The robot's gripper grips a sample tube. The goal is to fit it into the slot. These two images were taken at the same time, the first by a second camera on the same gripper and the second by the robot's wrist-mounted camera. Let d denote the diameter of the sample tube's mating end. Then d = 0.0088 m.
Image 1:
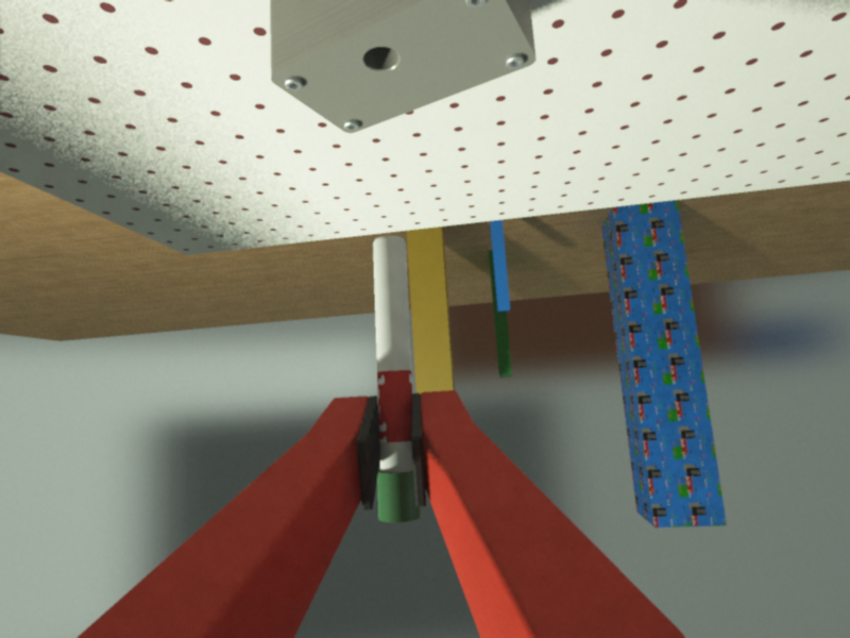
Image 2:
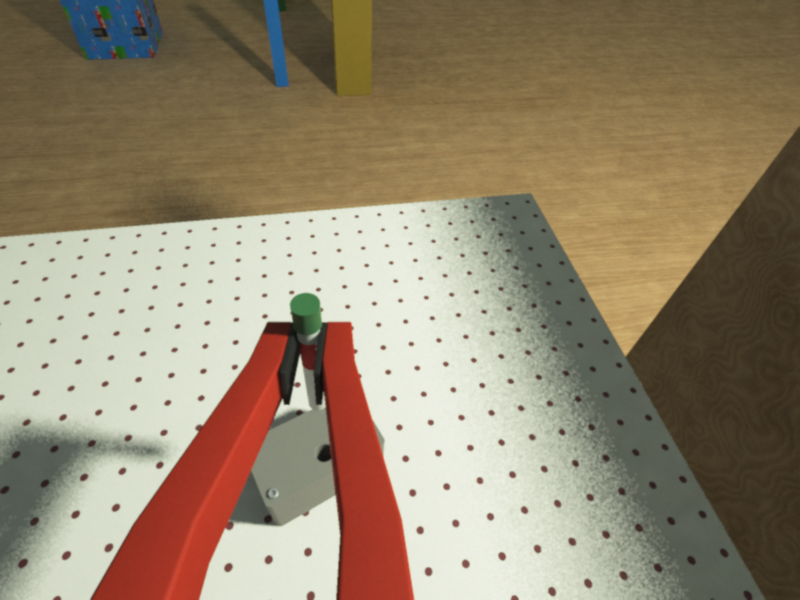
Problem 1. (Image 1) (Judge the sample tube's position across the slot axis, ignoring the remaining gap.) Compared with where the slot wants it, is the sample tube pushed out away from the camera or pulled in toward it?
Pushed out
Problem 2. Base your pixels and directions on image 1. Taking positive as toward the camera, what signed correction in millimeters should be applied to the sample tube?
+2.9 mm
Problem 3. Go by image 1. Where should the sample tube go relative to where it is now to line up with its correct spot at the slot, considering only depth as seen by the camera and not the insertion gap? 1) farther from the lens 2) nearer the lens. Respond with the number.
2
